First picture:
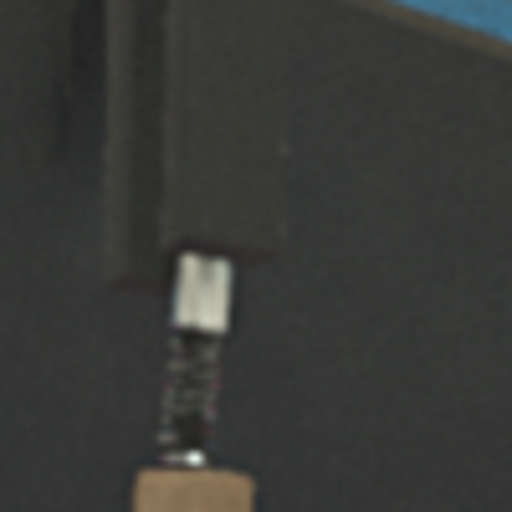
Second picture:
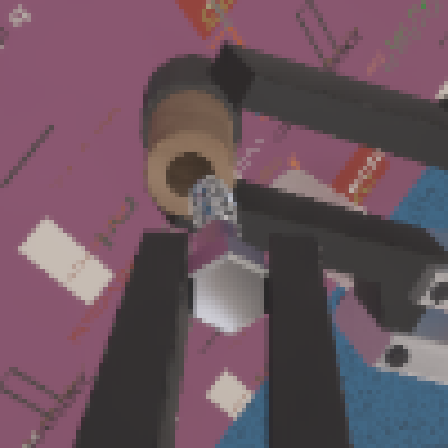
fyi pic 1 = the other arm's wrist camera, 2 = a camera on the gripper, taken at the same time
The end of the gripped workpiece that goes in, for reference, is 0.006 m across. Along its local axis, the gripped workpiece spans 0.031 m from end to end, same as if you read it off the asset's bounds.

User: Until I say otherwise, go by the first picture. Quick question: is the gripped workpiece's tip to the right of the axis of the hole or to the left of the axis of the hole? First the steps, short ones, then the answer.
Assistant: Leading end at (185, 463), hole at (195, 477)
Gap along the axis ≈ 1.0 mm
Pushed straight in, it lands at (184, 473)
Its miss has a component of 10.5 px to the left
Scale that way ≈ 9.01 px/mm
Offset = 10.5 / 9.01 = 1.2 mm
Final answer: Left
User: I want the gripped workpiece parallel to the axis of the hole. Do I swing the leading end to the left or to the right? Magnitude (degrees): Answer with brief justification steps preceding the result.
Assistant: Leading end at (185, 463)
20 mm back along its center line: (202, 284)
If it were straight, that would be at (194, 285)
The difference has a component of 7.5 px to the right
At about 9.0 px/mm, that's 7.5 / 9.0 = 0.8 mm
Its back end leans asin(0.8 / 20) = 2° that way, so its leading end points to the left
Final answer: Right, 2°
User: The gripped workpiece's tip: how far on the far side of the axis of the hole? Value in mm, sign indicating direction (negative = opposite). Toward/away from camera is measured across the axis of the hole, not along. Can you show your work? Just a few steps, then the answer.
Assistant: The first picture: leading end at (185, 463), hole at (195, 477)
The second picture: leading end at (210, 195), hole at (190, 175)
Let g be the gap along the axis, d the offset away from the first picture's camera, and s the offset to the right in the first picture
s ≈ -1.2 mm
In the first picture it looks 1.4 mm out along the axis: 0.99 g - 0.11 d = 1.4
In the second picture it looks 2.9 mm across the axis (right is positive): -0.92 d + 0.4 s = 2.9
Solving: g = 1.0 mm, d = -3.7 mm
Final answer: -3.7
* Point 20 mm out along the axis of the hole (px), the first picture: (204, 303)
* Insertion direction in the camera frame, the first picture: [-0.05, 0.99, -0.12]
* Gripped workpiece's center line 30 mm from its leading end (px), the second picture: (229, 292)
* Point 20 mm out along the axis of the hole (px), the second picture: (188, 235)
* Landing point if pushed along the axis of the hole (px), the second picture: (210, 192)
